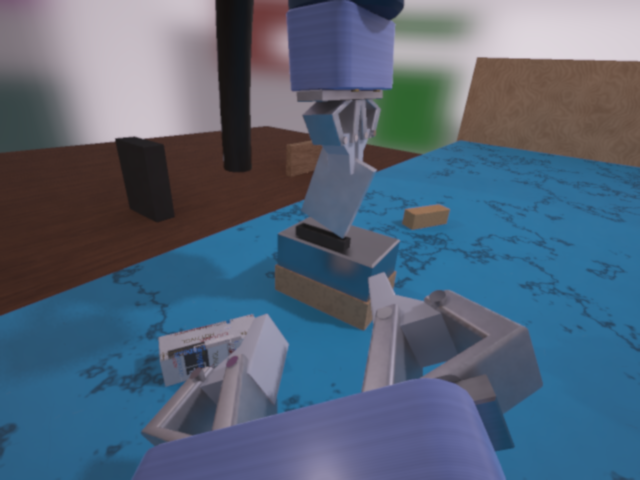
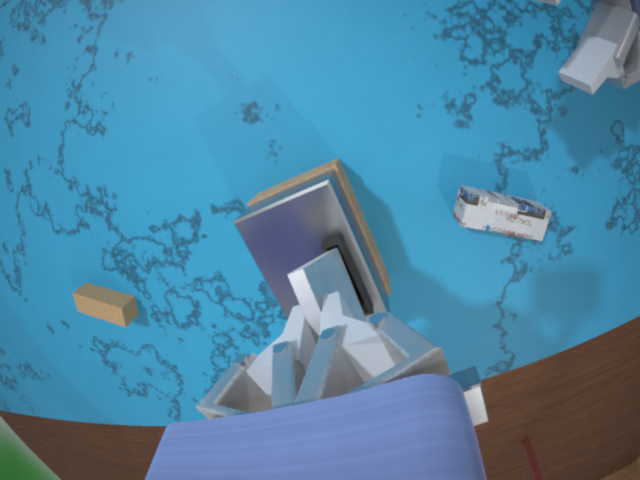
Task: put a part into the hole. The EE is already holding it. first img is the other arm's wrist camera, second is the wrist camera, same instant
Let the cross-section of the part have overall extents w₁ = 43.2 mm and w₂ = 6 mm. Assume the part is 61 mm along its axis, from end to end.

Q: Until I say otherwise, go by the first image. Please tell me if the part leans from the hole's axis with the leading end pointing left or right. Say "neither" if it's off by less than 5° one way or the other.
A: Left

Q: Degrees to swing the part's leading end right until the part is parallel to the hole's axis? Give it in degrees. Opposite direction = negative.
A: 15

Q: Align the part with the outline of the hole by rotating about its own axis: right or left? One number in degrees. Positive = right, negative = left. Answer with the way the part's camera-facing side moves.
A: -1

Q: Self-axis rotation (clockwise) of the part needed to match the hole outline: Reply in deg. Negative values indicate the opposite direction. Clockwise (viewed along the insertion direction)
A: 1

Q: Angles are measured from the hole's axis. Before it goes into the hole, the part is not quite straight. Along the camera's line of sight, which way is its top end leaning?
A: Toward the camera

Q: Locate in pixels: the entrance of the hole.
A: (322, 231)

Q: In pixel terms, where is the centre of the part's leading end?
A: (323, 223)

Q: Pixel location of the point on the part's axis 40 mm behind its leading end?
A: (339, 181)

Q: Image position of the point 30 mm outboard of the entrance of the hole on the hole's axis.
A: (325, 197)

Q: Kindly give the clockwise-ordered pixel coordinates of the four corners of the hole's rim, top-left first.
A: (299, 225), (303, 223), (347, 237), (343, 240)

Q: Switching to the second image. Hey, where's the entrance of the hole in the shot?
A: (348, 281)

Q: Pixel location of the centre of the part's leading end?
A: (347, 289)

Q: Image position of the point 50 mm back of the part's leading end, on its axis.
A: (326, 320)

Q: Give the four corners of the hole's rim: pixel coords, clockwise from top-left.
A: (326, 248), (337, 244), (368, 311), (357, 315)

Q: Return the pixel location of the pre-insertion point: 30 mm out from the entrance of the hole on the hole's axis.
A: (345, 313)

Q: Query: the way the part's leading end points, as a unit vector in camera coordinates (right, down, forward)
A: [0.24, -0.09, 0.97]

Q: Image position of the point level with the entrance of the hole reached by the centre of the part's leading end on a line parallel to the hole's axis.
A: (348, 281)

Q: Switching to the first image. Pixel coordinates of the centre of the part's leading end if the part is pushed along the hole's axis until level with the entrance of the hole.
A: (322, 231)
